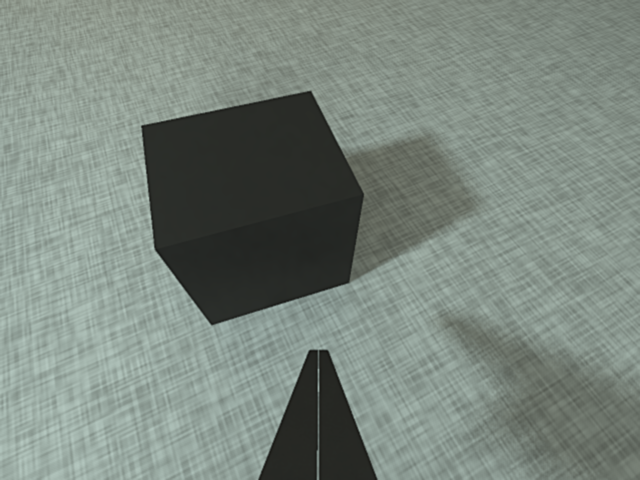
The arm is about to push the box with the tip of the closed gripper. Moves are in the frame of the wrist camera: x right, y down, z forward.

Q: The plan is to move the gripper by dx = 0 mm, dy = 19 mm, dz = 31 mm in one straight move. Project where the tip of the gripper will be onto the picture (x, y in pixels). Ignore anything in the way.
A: [318, 376]

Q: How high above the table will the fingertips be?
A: 24 mm

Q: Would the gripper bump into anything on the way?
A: No

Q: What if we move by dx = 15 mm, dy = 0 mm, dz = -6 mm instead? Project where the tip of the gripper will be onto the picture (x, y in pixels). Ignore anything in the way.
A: [365, 360]

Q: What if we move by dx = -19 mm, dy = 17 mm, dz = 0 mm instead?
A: [263, 402]

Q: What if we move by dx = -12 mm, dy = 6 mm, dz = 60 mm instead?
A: [295, 329]

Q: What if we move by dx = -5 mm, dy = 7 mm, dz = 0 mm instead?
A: [305, 373]

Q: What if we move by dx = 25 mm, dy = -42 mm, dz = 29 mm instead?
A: [378, 234]

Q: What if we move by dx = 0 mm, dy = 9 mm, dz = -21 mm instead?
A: [318, 407]

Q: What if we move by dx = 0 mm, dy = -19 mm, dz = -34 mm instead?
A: [318, 321]
